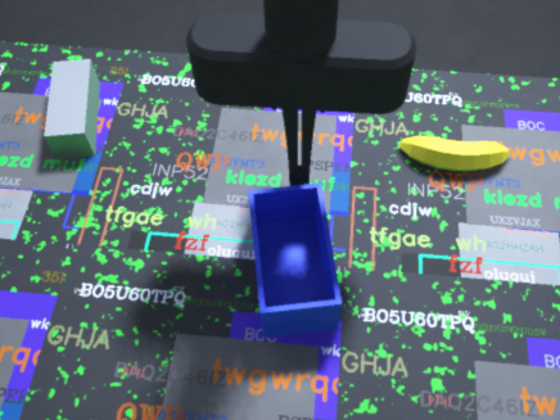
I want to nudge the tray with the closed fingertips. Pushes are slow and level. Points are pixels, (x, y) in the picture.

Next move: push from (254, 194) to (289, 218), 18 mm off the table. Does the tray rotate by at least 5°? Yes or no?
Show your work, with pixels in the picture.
In the picture, it goes mostly right.
The center of mass is at (292, 261).
The push's line passes above the center of mass.
Pushing right, above the center of mass, turns it clockwise.
Answer: Yes
